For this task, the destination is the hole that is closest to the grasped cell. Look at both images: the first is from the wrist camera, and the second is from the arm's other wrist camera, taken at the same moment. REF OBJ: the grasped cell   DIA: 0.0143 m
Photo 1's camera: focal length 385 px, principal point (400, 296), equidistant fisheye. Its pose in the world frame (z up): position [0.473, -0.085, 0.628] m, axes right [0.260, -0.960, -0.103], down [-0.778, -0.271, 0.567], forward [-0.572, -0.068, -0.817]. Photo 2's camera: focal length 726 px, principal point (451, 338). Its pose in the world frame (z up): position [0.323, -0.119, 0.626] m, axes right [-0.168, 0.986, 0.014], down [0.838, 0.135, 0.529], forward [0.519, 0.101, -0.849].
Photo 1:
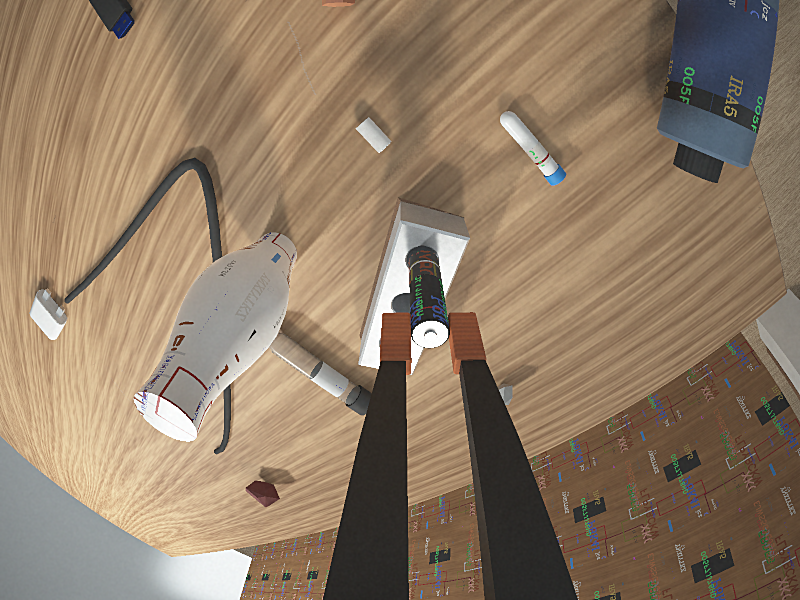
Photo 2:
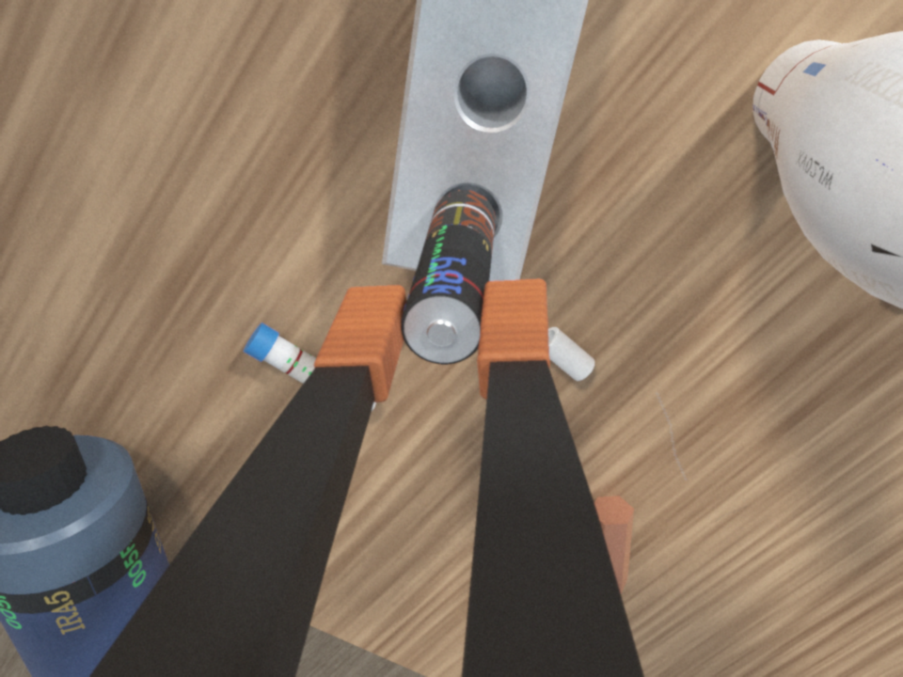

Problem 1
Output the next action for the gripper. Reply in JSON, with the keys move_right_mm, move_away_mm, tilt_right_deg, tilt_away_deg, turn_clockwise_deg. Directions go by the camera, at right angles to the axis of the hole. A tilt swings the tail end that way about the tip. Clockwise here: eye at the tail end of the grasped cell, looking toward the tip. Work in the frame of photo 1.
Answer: {"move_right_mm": -0.7, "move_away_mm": -0.4, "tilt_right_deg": 0, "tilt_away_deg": 0, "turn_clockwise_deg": 0}
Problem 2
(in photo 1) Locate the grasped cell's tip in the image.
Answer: (423, 263)
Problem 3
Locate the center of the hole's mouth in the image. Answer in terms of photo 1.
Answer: (422, 260)
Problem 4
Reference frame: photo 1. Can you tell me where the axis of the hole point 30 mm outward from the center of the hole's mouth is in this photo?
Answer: (425, 297)
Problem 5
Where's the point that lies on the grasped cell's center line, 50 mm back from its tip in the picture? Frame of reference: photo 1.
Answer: (430, 334)
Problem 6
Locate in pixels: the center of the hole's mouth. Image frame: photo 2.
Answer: (467, 216)
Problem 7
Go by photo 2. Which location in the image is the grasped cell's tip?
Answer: (464, 219)
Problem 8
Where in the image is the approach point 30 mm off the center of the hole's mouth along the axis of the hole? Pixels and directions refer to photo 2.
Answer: (457, 273)
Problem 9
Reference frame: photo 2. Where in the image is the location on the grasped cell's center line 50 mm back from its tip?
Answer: (441, 330)
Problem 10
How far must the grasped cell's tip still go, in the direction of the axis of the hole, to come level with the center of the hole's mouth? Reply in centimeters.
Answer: 0.2 cm
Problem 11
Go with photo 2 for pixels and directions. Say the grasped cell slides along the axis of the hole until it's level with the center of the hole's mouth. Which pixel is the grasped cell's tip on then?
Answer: (464, 215)
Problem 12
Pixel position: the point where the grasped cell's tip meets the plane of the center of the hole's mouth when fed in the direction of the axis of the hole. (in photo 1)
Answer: (423, 260)
